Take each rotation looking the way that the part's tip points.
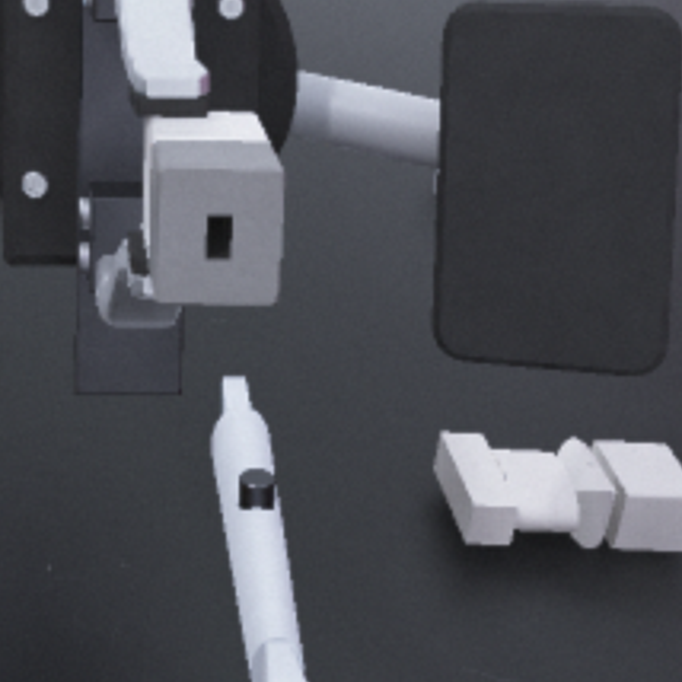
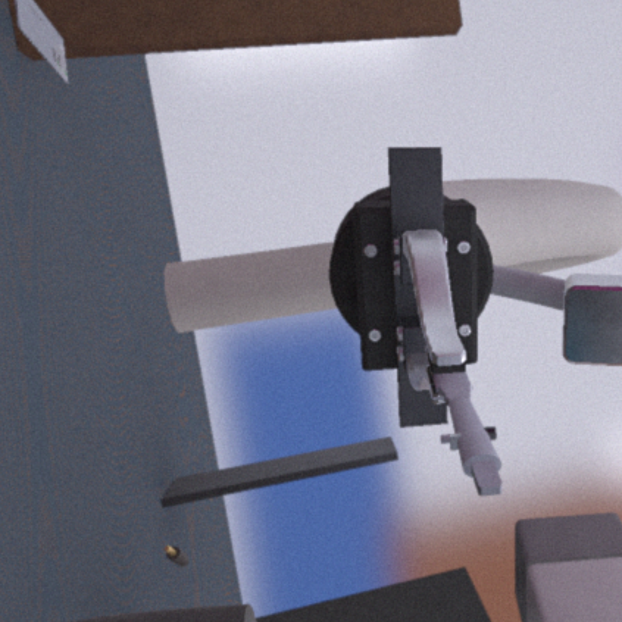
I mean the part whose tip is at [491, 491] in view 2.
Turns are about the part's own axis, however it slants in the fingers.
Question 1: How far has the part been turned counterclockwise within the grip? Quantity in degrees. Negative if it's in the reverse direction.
0

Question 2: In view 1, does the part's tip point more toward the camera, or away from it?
away
